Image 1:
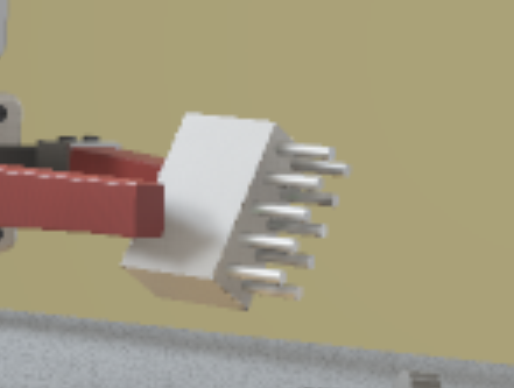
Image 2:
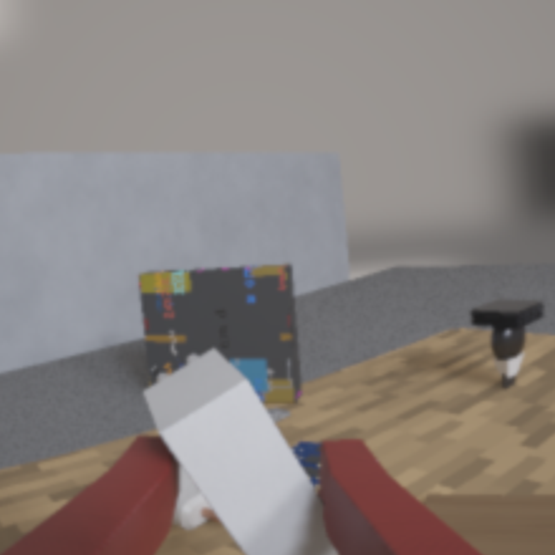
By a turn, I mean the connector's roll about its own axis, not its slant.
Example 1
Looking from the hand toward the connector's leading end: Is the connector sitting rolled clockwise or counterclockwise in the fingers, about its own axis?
Counterclockwise
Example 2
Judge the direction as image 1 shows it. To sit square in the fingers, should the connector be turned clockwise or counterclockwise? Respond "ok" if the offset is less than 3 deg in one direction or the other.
Counterclockwise
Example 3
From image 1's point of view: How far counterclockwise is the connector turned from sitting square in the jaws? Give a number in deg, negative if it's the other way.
-31
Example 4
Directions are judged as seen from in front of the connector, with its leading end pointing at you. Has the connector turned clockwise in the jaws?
Yes
